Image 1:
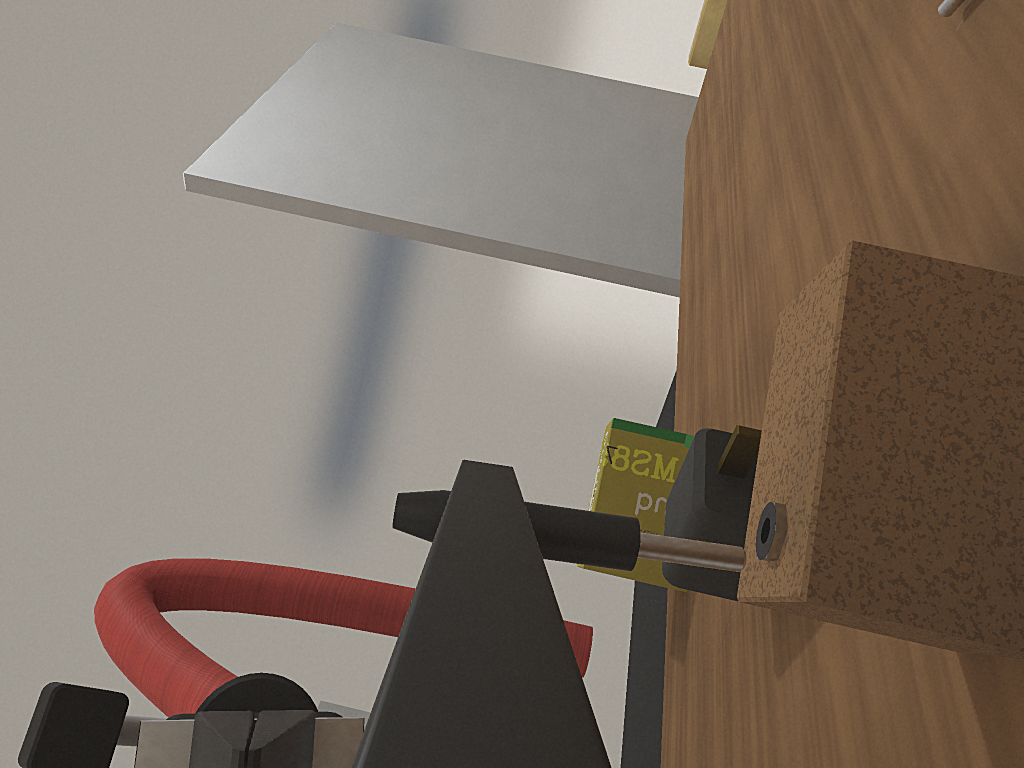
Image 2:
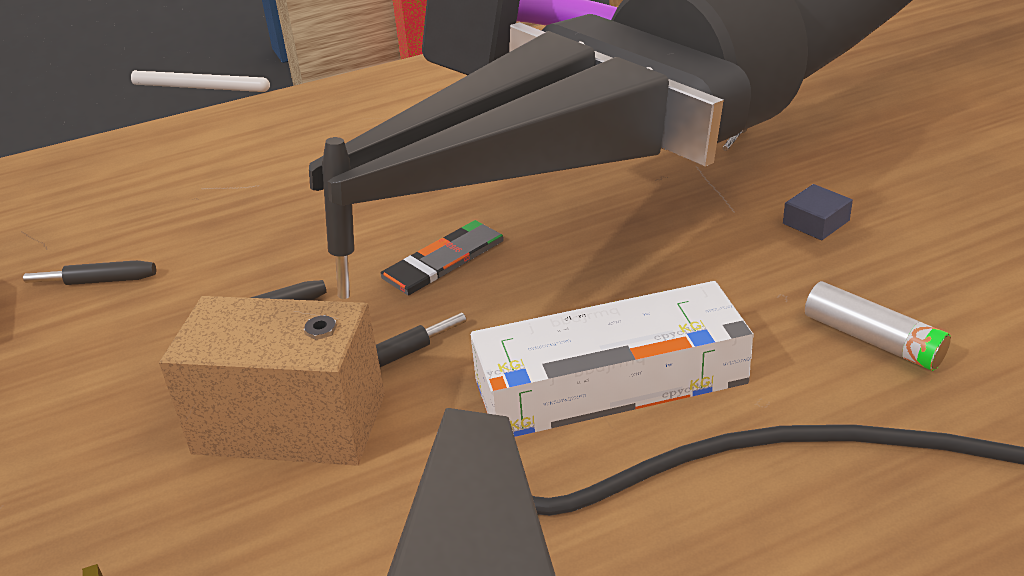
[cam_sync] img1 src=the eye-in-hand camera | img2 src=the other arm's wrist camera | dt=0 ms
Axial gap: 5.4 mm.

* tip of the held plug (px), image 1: [743, 559]
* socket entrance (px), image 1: [765, 530]
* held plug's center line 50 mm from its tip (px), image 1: [432, 515]
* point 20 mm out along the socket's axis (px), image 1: [651, 504]
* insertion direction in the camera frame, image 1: [0.98, 0.22, -0.04]
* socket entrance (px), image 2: [319, 325]
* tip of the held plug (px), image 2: [343, 297]
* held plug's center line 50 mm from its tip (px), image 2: [335, 158]
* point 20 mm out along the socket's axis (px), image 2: [308, 275]
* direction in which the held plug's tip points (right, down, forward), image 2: [-0.04, 0.84, 0.53]
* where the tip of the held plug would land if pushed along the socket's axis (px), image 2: [346, 310]
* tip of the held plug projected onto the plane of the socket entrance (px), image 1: [776, 567]
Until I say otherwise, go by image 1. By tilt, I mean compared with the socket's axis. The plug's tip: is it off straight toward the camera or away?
Away, by 6°.
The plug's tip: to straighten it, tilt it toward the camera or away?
Toward, by 6°.
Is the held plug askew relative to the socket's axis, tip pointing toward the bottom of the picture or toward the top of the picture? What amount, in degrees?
up, 4°
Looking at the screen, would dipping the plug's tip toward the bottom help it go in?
Yes
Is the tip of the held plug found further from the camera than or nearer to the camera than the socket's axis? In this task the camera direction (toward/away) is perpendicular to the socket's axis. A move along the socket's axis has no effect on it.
nearer
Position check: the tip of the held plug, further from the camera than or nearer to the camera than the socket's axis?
nearer
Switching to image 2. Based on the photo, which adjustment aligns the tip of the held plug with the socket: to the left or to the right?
left
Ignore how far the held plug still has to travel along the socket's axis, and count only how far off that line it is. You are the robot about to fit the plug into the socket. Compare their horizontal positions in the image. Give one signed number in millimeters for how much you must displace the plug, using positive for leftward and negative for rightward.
+9.5 mm
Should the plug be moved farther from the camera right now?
No
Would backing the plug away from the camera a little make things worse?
Yes
